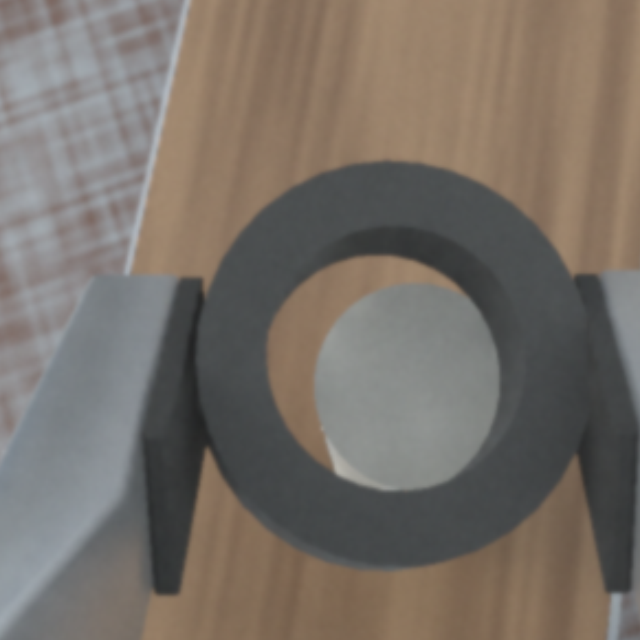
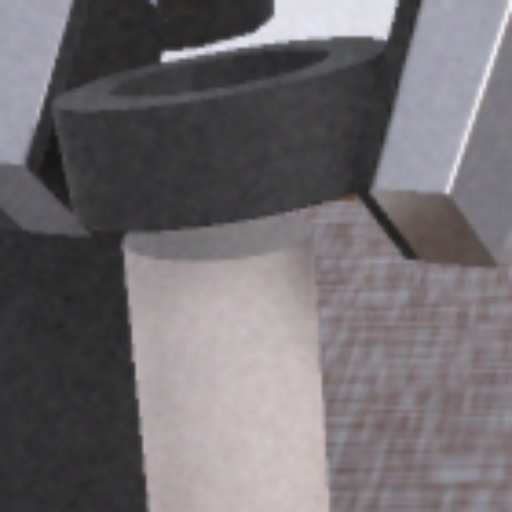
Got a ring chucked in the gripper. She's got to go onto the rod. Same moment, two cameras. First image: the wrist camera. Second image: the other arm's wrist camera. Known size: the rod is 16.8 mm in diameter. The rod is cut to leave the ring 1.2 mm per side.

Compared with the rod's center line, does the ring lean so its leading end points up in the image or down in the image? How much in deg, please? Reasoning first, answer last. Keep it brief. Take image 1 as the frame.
Leading end at (381, 374)
10 mm back along its center line: (397, 354)
If it were straight, that would be at (380, 351)
The difference has a component of 2.3 px down in the image
At about 13.69 px/mm, that's 2.3 / 13.69 = 0.2 mm
Its upper end leans asin(0.2 / 10) = 1° that way, so its leading end points up in the image
=> Up, 1°
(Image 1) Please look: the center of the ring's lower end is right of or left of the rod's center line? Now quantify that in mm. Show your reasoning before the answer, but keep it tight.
Leading end at (381, 374), rod at (416, 384)
Gap along the axis ≈ 4.1 mm
Pushed straight on, it lands at (381, 383)
Its miss has a component of 34.6 px left
Scale that way ≈ 12.16 px/mm
Offset = 34.6 / 12.16 = 2.8 mm
=> Left, 2.8 mm
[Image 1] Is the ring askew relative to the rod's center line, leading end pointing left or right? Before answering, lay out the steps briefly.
Leading end at (381, 374)
10 mm back along its center line: (397, 354)
If it were straight, that would be at (380, 351)
The difference has a component of 17.0 px right
At about 13.56 px/mm, that's 17.0 / 13.56 = 1.3 mm
Its upper end leans asin(1.3 / 10) = 7° that way, so its leading end points left
=> Left
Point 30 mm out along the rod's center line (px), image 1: (422, 308)
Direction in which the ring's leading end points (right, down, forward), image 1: [-0.10, 0.36, 0.93]
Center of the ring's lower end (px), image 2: (241, 191)
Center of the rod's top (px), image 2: (217, 235)
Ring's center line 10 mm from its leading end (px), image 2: (220, 73)
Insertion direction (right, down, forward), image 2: [0.05, 0.87, 0.49]
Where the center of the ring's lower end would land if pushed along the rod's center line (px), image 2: (244, 237)
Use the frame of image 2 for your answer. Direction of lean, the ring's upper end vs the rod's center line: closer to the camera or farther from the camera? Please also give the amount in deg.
Farther, 4°
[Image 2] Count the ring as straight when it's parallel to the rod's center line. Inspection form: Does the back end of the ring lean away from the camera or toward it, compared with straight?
The back end leans 4° away from the camera.
